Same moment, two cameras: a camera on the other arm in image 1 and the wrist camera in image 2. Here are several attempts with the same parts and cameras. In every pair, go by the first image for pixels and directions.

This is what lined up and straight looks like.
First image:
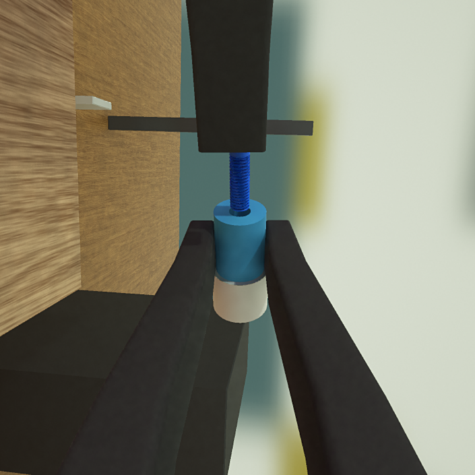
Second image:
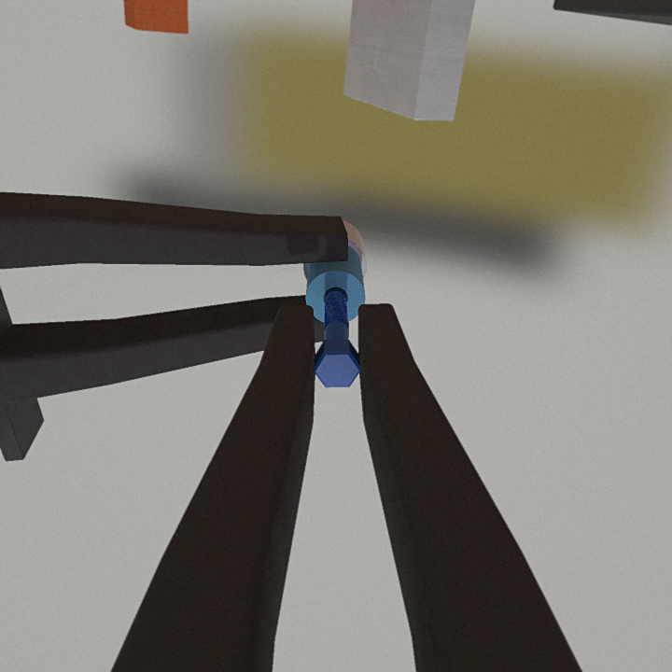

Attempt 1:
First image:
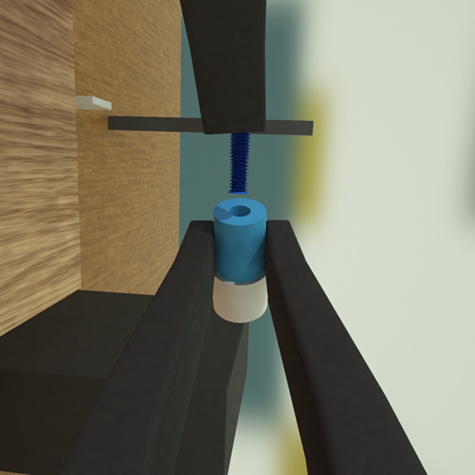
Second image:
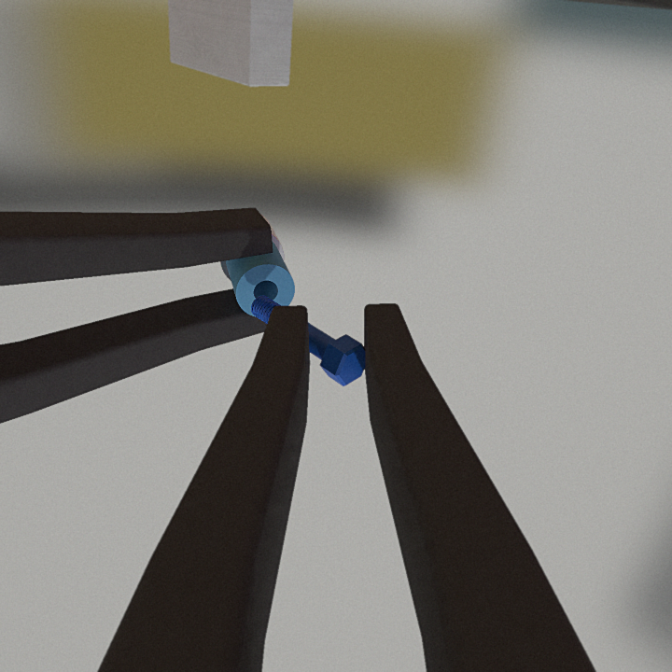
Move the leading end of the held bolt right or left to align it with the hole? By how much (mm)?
0.5 mm right
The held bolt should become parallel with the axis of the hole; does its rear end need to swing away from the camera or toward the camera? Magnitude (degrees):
27 deg toward
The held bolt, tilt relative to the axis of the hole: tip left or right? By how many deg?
2 deg left
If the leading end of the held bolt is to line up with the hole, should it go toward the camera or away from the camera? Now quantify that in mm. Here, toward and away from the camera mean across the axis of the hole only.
3.0 mm away
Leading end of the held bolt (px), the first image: (238, 193)
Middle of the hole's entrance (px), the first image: (239, 211)

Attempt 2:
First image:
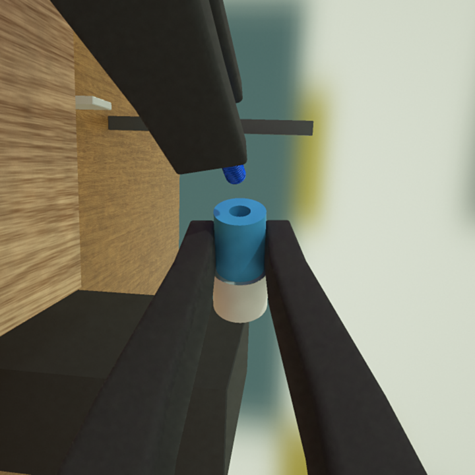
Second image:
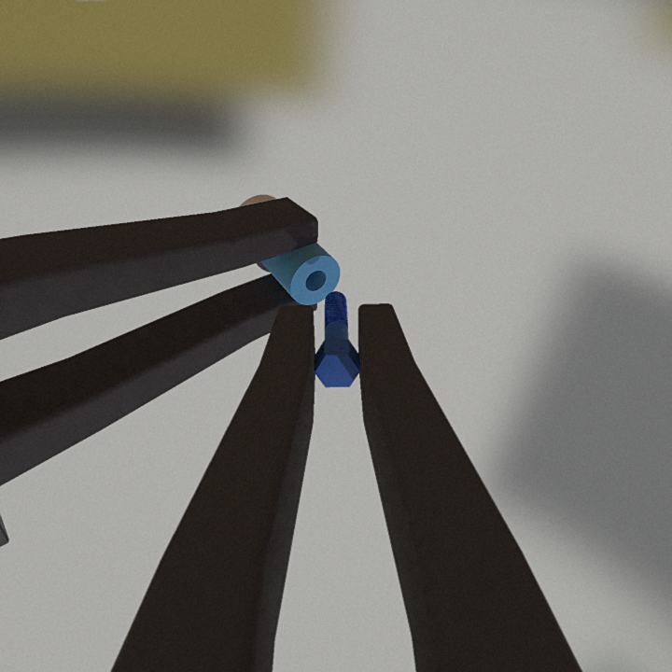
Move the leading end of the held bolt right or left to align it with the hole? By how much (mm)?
1.1 mm right
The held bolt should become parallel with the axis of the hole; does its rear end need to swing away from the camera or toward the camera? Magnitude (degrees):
30 deg away
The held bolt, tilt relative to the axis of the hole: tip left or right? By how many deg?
11 deg right
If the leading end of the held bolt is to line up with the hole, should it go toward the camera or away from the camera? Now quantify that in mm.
0.7 mm away
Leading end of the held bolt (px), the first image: (235, 176)
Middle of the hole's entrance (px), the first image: (239, 211)

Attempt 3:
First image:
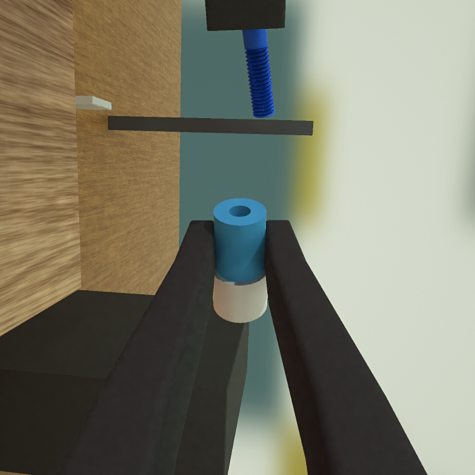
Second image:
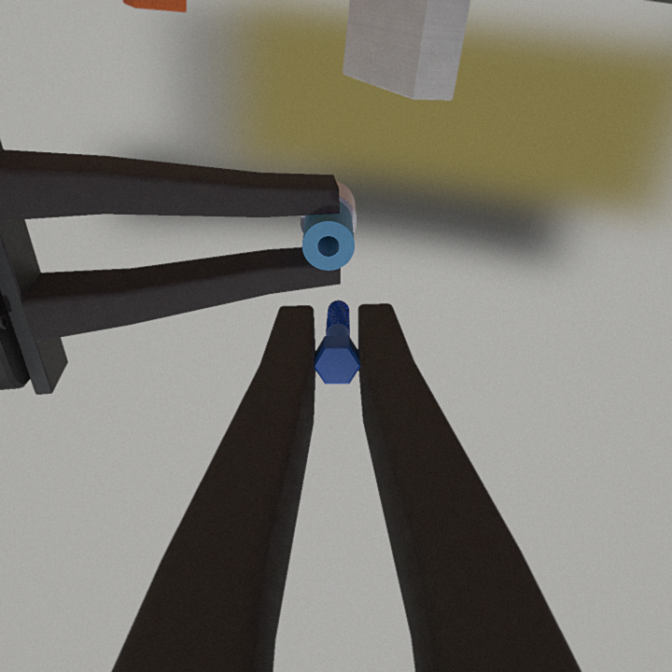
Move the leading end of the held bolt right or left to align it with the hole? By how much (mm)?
6.5 mm left
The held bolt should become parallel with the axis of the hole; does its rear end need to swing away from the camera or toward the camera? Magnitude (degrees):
2 deg away
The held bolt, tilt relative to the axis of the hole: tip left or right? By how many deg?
8 deg right
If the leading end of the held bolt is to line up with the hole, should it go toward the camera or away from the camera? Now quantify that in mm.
2.7 mm toward
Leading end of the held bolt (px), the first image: (263, 114)
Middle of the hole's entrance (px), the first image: (239, 211)
